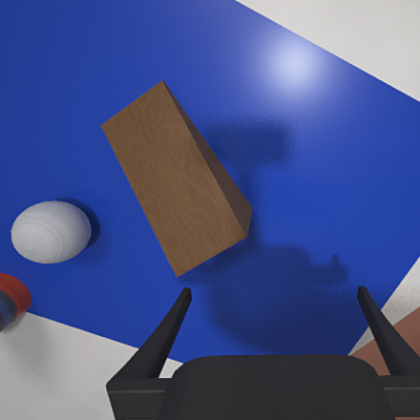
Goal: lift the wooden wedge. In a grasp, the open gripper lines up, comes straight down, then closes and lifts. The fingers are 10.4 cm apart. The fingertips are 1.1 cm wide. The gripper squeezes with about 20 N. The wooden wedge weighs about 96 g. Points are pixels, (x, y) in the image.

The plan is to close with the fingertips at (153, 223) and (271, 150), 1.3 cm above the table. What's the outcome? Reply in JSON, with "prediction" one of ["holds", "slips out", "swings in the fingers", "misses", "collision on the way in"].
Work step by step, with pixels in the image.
Way in: clear.
The fingers overlap it by 2.5 cm from their tips.
Width at the pads: 5.4 cm
Once gripped, the pads press on it head-on.
Weight: about 96 g
Center of mass: (188, 193), 0.6 cm horizontally from the middle of where it's gripped
The pads can hold that.
Answer: {"prediction": "holds"}
